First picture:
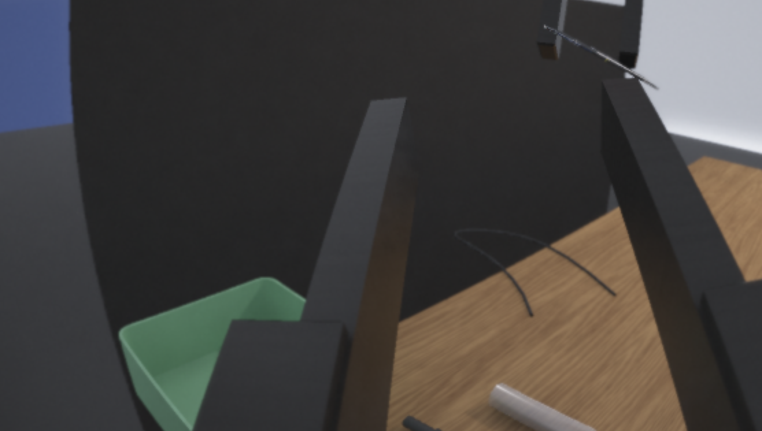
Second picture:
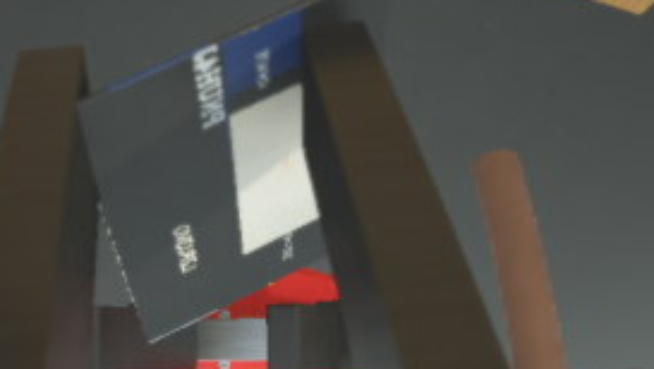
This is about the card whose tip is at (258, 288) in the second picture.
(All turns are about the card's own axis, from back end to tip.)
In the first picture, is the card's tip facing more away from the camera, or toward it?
toward
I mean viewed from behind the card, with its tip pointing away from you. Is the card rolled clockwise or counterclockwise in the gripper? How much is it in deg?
22° counterclockwise
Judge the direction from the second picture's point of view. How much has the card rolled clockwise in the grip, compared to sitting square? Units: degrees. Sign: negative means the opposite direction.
-22
